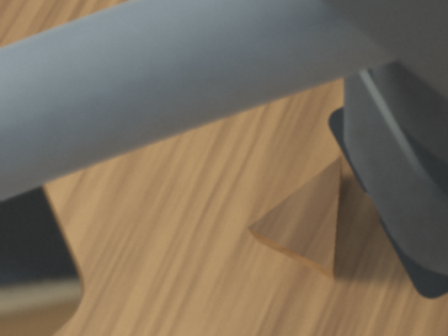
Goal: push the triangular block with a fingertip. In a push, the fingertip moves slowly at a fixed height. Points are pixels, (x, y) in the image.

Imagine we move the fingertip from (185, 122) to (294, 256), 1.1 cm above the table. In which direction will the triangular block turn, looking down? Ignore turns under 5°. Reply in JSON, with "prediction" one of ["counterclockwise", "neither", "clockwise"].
{"prediction": "counterclockwise"}
